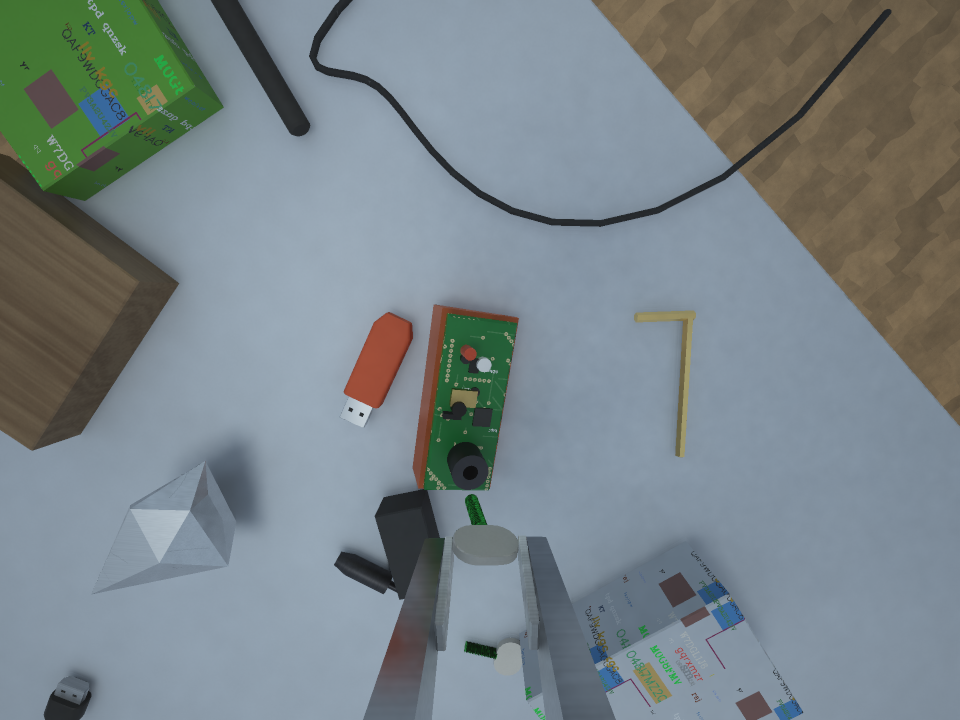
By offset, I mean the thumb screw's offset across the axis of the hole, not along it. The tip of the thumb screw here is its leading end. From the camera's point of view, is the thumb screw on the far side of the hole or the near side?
The far side

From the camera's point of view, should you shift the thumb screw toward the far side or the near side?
The near side

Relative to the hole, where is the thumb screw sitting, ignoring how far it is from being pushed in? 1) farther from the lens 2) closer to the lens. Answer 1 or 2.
1

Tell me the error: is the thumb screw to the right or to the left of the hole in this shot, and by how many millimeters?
To the left, 4 millimeters

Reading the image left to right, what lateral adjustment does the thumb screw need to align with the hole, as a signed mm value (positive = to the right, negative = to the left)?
+4 mm
